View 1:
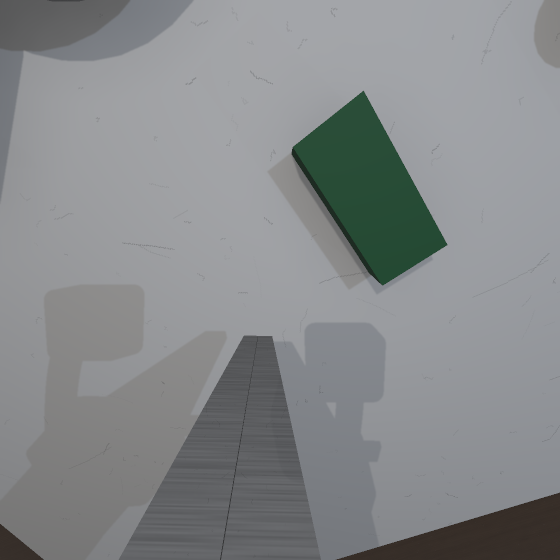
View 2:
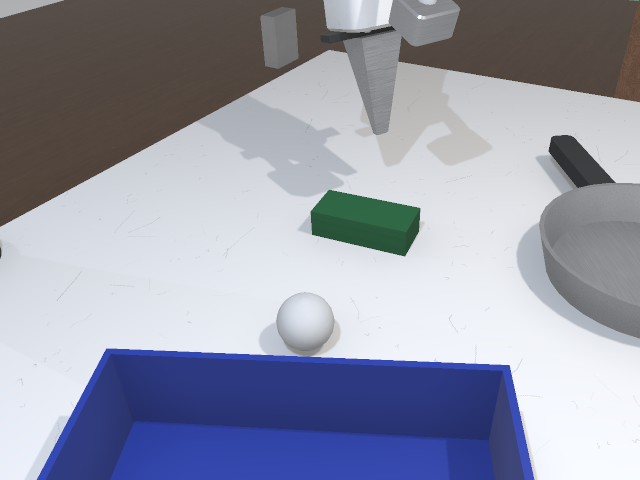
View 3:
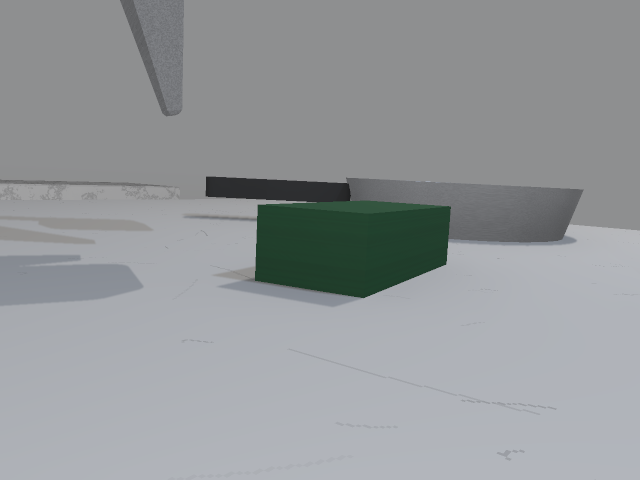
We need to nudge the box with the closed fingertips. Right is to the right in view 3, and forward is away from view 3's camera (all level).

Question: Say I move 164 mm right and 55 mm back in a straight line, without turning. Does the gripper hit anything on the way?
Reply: No.
